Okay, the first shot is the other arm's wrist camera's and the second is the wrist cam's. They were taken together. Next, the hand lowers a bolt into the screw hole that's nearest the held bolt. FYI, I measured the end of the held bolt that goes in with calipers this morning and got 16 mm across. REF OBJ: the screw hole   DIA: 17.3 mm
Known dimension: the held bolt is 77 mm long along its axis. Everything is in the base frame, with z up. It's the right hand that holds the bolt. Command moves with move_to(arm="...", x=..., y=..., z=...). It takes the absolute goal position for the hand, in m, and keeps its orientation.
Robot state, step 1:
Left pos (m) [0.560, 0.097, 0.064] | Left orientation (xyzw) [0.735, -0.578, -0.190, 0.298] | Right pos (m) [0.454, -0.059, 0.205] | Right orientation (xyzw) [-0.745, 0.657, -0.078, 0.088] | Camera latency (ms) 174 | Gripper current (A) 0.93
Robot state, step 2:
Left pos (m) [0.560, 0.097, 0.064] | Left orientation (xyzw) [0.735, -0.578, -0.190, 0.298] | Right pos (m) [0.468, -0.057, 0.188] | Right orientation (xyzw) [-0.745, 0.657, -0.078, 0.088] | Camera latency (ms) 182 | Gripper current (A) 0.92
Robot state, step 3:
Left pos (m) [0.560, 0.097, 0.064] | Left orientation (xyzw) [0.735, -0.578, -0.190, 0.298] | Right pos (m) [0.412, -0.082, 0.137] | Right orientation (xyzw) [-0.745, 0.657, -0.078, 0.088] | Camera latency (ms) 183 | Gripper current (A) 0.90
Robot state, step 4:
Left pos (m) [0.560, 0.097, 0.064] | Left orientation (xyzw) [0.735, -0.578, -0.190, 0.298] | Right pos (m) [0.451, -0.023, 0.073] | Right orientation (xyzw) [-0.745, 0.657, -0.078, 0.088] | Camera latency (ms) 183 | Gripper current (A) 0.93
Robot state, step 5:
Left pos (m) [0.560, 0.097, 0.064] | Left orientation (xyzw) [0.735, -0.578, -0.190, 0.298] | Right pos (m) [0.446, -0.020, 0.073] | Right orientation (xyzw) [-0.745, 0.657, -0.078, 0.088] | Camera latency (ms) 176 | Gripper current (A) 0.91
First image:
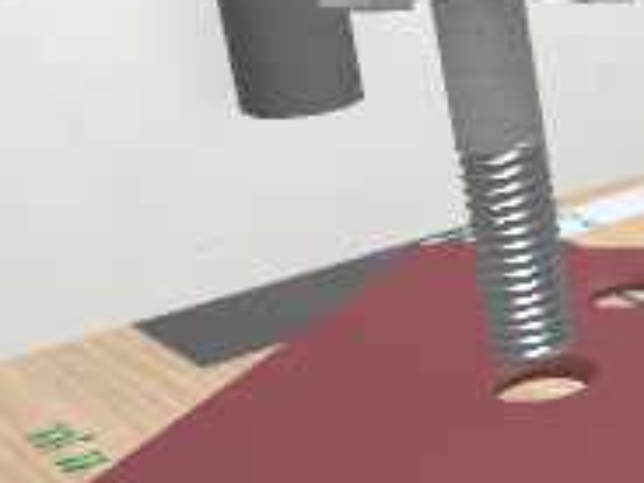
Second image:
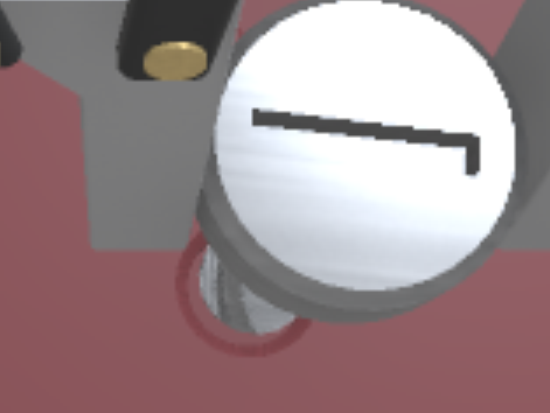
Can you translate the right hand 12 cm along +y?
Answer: move_to(arm="right", x=0.446, y=0.100, z=0.073)

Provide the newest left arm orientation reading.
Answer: [0.735, -0.578, -0.190, 0.298]
